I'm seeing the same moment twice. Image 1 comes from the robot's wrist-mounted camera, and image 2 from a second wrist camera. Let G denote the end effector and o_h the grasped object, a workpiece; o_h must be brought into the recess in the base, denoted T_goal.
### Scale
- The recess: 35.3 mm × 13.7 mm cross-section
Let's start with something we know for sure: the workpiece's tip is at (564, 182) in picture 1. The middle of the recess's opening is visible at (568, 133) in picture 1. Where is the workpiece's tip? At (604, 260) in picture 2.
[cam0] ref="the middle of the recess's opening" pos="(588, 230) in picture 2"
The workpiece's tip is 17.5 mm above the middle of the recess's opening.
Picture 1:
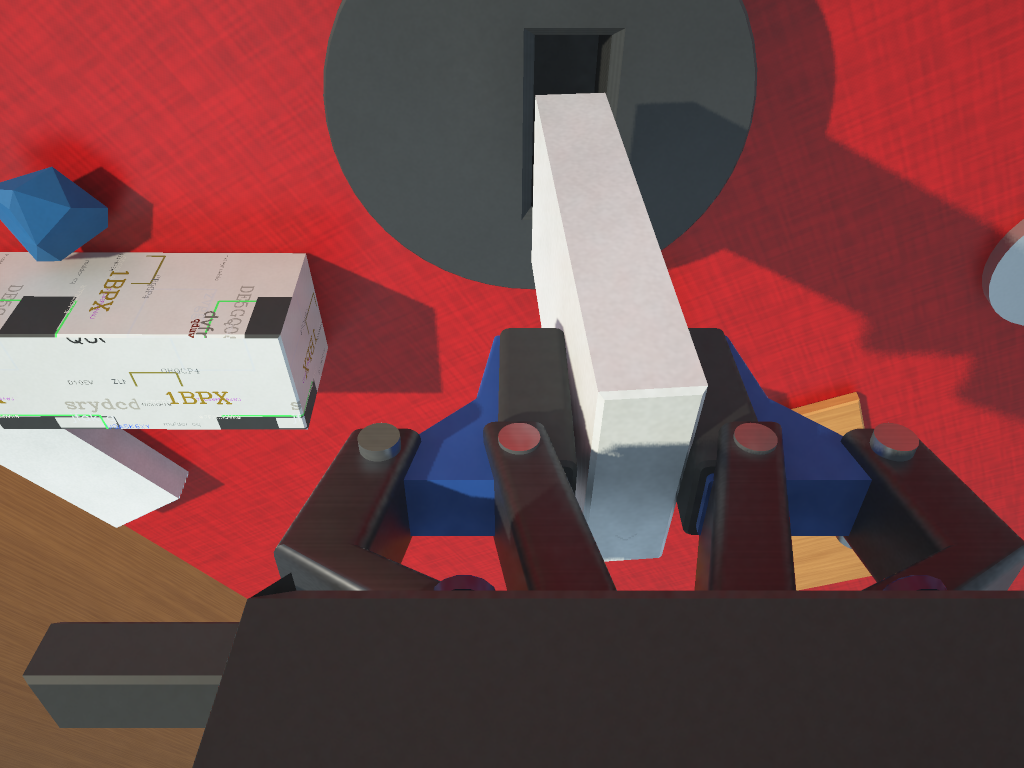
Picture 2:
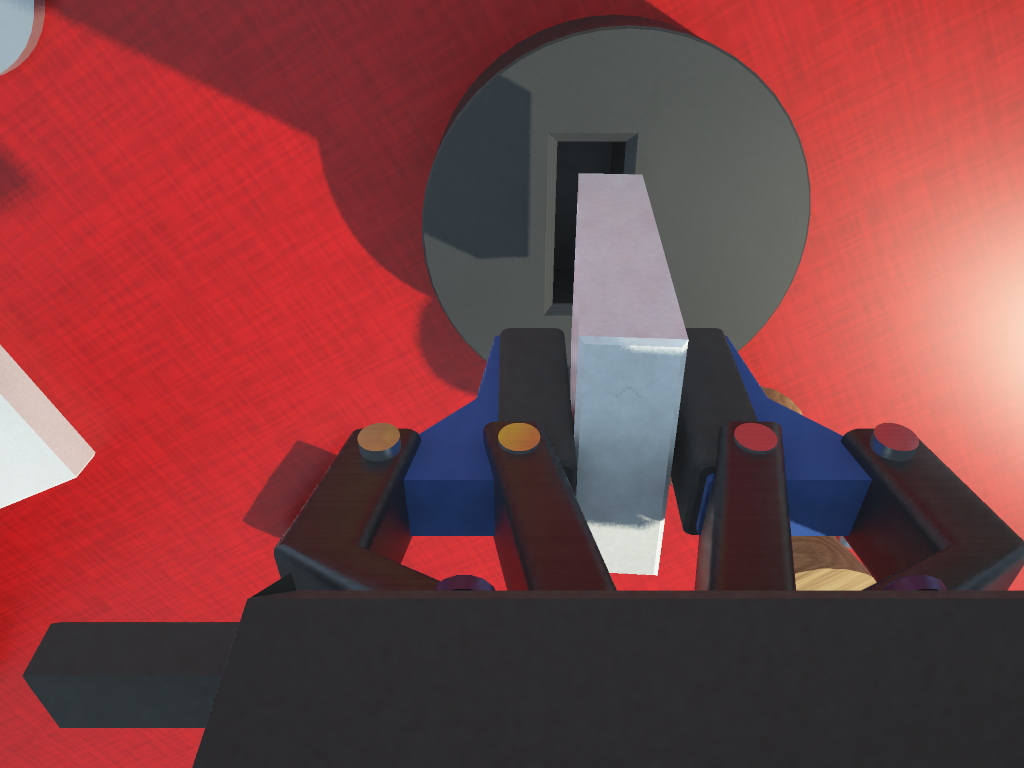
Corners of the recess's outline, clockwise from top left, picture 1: (535, 39), (613, 39), (596, 211), (531, 211)
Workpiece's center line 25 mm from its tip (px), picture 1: (584, 270)
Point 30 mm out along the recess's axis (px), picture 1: (578, 222)
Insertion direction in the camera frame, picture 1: [0.00, -0.72, 0.69]
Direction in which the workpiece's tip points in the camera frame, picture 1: [-0.08, -0.72, 0.69]
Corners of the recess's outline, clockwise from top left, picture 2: (557, 143), (627, 143), (615, 307), (553, 307)
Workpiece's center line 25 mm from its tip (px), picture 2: (609, 316)
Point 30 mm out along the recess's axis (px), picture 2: (602, 286)
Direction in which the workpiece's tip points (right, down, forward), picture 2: [0.08, -0.50, 0.86]
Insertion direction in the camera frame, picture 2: [0.00, -0.50, 0.86]
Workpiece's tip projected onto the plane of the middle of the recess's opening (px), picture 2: (595, 229)
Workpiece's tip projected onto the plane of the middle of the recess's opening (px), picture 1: (560, 133)
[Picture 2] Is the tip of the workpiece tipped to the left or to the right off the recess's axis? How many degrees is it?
4 deg right
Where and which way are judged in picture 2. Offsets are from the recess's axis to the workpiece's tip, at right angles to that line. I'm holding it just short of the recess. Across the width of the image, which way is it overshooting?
To the right.
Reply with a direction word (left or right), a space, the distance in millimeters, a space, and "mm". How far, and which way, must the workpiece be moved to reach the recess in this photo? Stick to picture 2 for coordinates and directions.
left 1.5 mm
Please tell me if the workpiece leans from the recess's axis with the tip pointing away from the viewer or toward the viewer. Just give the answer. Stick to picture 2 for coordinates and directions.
Away
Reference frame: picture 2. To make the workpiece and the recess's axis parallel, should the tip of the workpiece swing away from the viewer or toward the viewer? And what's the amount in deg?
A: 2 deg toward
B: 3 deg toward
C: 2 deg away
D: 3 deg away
A
